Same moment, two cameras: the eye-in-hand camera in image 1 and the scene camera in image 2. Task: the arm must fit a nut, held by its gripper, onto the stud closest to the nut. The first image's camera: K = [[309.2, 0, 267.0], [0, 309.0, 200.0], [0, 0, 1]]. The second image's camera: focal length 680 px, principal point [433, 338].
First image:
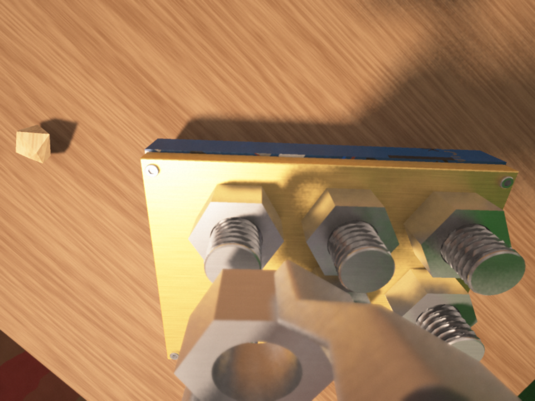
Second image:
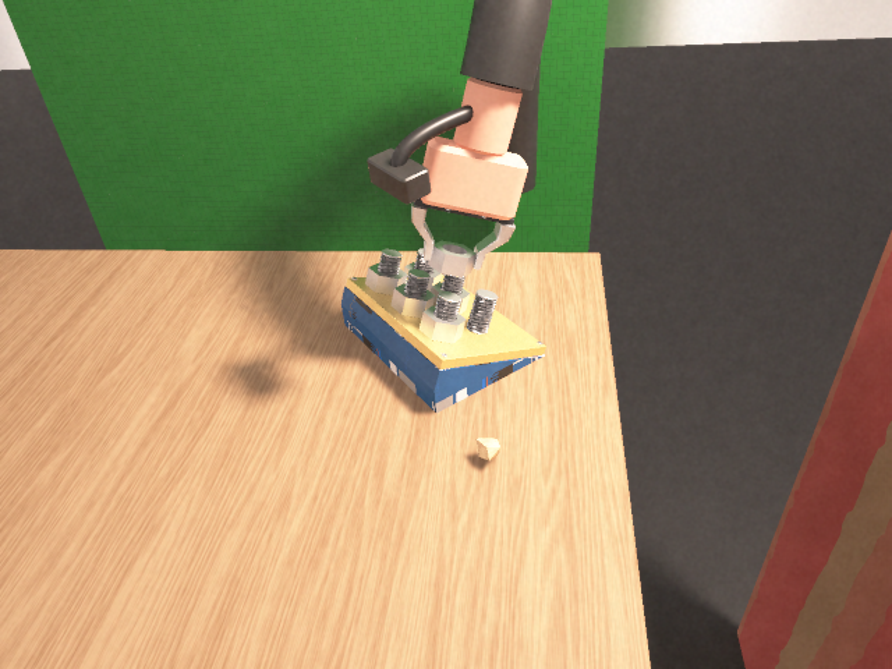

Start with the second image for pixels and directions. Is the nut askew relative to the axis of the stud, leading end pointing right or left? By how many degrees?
0°

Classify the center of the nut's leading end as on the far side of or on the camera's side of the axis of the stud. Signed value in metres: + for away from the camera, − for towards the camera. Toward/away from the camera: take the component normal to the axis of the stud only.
0.007

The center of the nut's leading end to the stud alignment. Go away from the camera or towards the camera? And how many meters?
Towards, 0.007 m

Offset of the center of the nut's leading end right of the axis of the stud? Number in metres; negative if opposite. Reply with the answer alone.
-0.007

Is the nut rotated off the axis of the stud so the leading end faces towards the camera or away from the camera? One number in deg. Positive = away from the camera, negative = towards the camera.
1
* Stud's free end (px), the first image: [232, 269]
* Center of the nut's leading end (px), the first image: [257, 316]
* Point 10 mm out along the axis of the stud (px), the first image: [230, 286]
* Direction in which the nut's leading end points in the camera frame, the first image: [-0.02, -0.42, 0.91]
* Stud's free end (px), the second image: [450, 296]
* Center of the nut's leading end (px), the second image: [449, 268]
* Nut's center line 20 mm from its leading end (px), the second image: [454, 249]
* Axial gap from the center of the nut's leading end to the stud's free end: 0.025 m
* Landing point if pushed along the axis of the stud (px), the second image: [443, 291]
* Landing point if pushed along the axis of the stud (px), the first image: [258, 269]
